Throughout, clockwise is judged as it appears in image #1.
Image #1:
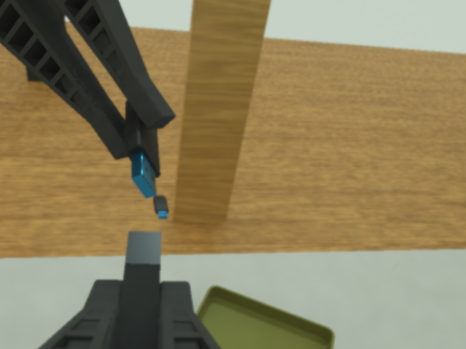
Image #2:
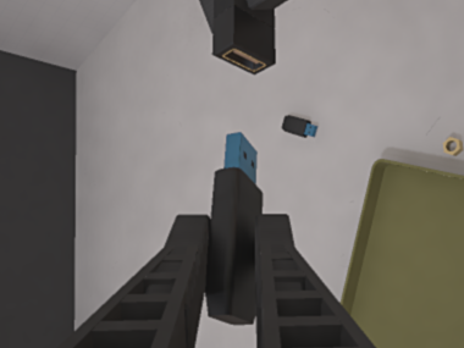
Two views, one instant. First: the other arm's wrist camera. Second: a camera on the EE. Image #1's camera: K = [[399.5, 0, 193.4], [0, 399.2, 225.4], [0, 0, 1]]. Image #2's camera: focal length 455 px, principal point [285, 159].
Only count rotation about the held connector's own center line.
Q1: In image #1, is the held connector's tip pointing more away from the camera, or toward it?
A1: toward

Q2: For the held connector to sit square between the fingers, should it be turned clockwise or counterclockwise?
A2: counterclockwise

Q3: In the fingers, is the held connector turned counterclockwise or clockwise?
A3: clockwise
